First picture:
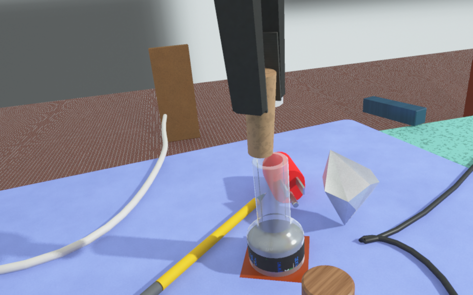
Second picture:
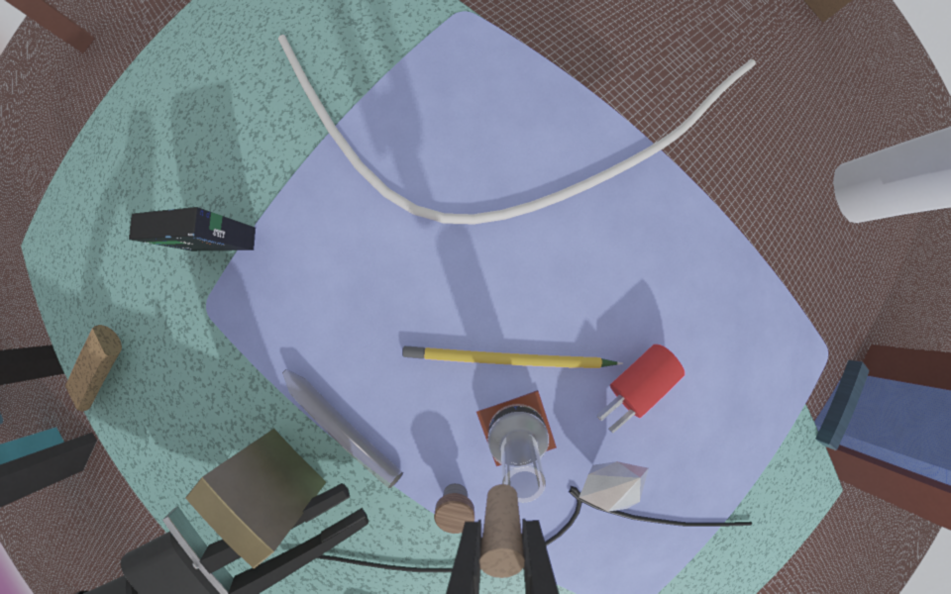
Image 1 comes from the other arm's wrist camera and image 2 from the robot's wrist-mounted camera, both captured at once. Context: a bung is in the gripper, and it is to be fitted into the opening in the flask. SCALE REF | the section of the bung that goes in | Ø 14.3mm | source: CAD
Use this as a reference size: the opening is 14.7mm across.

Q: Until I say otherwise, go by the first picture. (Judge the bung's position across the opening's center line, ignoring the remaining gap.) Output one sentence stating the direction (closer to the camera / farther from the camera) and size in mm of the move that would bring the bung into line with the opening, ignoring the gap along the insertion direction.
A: Move it 9 mm farther from the camera.
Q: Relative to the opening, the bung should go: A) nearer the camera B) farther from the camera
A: B
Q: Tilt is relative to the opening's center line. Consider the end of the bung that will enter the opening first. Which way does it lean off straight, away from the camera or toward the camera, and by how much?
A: Away from the camera, 2°
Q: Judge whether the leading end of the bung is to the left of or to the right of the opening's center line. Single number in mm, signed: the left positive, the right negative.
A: 5
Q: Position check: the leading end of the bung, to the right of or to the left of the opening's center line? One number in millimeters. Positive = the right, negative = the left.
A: -5
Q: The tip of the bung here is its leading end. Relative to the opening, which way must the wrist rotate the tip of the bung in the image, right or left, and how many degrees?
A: Right, 4 degrees
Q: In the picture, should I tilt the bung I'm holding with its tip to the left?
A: No
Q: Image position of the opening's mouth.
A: (269, 159)
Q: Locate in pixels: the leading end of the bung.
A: (260, 151)
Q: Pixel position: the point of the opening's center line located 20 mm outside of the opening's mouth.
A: (267, 127)
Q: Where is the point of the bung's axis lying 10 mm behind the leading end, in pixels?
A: (260, 134)
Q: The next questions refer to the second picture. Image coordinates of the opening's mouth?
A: (523, 485)
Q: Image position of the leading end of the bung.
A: (502, 496)
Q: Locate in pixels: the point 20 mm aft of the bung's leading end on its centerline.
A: (502, 524)
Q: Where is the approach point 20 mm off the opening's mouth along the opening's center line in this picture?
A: (526, 507)
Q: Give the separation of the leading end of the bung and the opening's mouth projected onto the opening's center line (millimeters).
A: 10
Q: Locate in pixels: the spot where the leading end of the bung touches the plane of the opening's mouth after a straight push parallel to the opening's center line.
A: (502, 485)
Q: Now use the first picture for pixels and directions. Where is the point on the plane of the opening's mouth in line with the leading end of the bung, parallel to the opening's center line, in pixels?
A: (261, 168)
